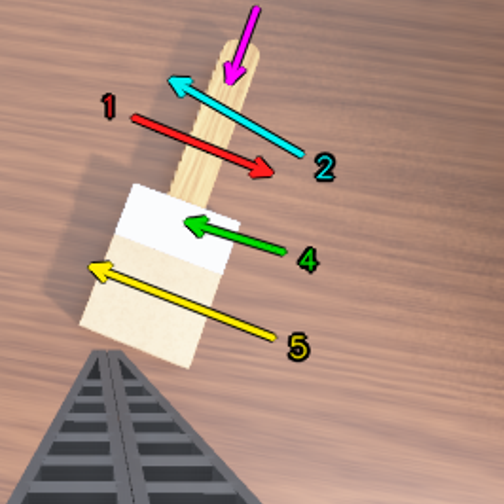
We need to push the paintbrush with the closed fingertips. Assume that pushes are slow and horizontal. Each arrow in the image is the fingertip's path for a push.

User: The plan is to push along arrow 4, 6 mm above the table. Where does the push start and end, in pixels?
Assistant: From [283, 252] to [188, 222]

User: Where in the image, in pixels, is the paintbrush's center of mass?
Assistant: [178, 219]

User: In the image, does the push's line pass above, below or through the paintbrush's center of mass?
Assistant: Through it

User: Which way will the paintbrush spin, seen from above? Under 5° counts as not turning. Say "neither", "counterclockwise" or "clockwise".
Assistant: neither
